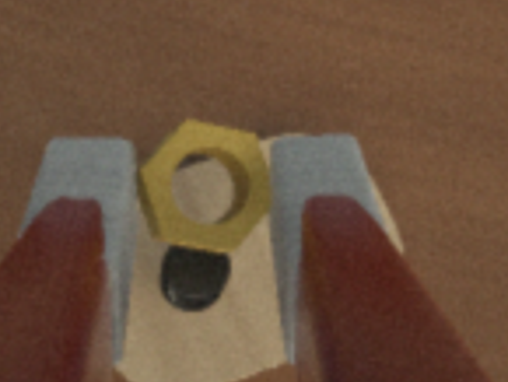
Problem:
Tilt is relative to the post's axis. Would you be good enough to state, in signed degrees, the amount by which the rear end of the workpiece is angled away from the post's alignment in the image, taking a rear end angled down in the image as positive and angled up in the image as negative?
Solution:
+11°

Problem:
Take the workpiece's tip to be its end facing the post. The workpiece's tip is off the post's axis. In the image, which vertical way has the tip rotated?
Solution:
Up

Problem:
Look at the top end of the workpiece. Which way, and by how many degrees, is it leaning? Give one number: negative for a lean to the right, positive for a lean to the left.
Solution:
-10°

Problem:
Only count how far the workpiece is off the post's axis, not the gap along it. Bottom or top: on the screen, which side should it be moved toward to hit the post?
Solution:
bottom
